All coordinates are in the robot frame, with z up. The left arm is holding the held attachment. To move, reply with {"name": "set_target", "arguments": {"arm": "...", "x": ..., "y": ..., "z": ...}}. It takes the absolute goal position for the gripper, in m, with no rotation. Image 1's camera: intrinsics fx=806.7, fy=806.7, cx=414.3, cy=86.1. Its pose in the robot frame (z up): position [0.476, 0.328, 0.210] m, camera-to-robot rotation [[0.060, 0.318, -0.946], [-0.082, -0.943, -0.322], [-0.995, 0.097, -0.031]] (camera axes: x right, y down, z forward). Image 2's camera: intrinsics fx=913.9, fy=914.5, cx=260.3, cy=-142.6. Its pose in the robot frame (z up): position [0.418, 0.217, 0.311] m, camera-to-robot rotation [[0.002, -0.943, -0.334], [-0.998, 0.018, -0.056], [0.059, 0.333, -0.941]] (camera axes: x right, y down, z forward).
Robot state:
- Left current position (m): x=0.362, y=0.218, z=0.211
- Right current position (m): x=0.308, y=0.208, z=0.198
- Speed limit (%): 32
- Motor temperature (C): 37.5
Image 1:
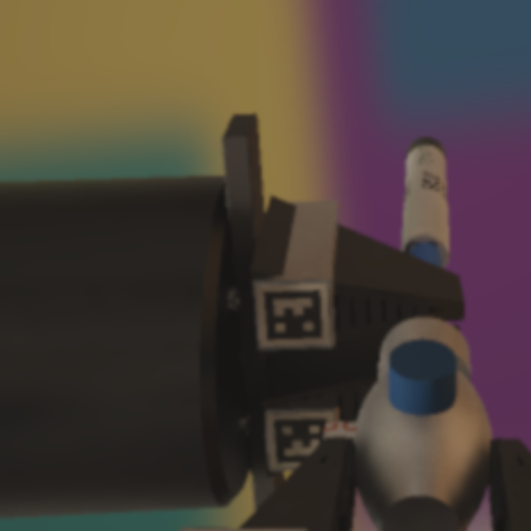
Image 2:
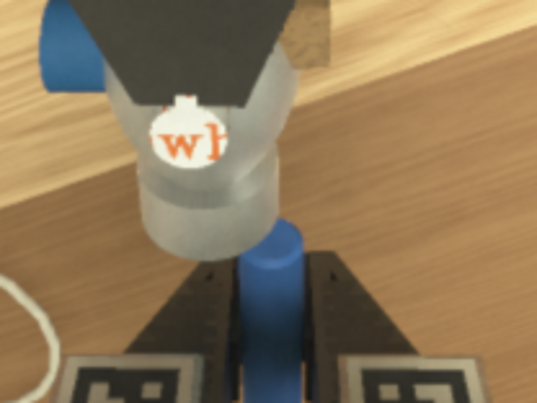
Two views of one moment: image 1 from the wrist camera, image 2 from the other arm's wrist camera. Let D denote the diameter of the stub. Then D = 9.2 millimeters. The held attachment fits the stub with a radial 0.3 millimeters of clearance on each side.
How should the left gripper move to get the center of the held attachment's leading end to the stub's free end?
{"name": "set_target", "arguments": {"arm": "left", "x": 0.356, "y": 0.210, "z": 0.211}}
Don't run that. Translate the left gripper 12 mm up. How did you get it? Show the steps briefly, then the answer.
Now at x=0.362, y=0.218, z=0.211
Move by x=0.000, y=0.000, z=0.012
x: 0.362 + 0.000 = 0.362
y: 0.218 + 0.000 = 0.218
z: 0.211 + 0.012 = 0.223
Answer: {"name": "set_target", "arguments": {"arm": "left", "x": 0.362, "y": 0.218, "z": 0.223}}
